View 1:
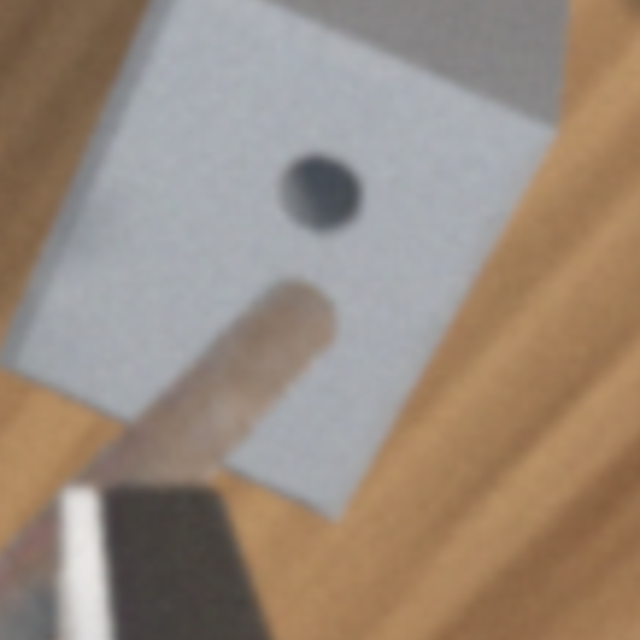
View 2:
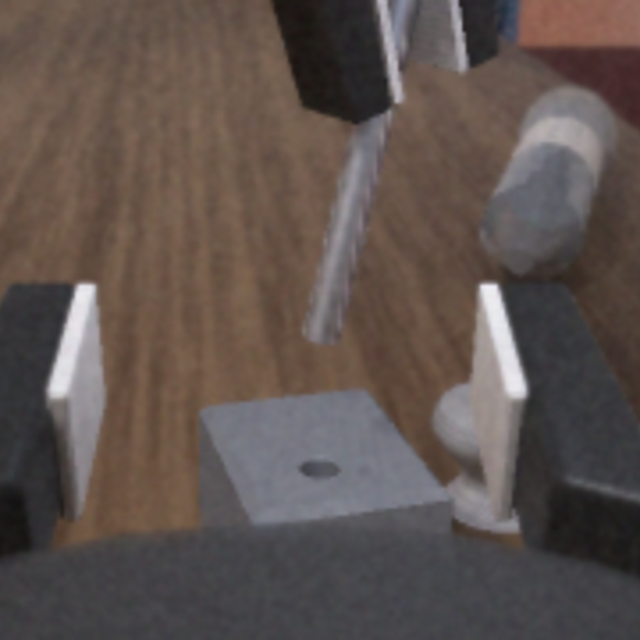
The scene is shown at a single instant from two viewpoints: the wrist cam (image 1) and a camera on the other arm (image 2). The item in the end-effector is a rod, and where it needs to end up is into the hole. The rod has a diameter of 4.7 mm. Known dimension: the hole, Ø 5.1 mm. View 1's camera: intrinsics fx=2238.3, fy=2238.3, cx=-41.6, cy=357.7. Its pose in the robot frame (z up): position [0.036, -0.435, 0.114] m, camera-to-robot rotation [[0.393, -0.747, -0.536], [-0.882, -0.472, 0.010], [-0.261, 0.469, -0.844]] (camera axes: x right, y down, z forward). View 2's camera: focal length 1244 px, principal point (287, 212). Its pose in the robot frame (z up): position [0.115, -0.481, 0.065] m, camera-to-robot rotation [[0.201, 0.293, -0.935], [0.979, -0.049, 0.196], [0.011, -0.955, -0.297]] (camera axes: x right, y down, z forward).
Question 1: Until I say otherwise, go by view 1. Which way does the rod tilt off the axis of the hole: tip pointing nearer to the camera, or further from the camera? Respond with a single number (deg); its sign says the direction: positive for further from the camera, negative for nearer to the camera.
-3
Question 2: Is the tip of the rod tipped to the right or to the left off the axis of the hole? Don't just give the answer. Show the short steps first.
Tip at (297, 318)
30 mm back along its center line: (28, 596)
If it were straight, that would be at (204, 635)
The difference has a component of 181.4 px to the left
At about 23.08 px/mm, that's 181.4 / 23.08 = 7.9 mm
Its rear end leans asin(7.9 / 30) = 15° that way, so its tip points to the right
Final answer: right
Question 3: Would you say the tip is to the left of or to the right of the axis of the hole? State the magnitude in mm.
0.9 mm right
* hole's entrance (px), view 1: (317, 196)
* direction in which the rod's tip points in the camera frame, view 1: [0.51, -0.42, 0.75]
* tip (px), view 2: (320, 339)
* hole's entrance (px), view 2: (319, 466)
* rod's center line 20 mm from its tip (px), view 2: (358, 179)
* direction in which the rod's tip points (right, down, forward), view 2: [-0.23, 0.97, 0.13]
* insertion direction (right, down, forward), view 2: [-0.01, 0.95, 0.30]
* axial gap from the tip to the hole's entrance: 18.1 mm
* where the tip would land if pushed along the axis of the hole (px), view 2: (317, 472)
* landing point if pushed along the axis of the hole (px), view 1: (337, 183)
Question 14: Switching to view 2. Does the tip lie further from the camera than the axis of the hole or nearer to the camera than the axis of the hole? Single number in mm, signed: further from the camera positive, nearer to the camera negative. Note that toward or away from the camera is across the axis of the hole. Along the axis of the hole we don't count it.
-1.5
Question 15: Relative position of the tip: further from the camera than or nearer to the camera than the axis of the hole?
nearer
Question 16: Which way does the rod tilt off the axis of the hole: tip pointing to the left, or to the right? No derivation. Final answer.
left
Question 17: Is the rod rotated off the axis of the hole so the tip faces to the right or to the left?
left
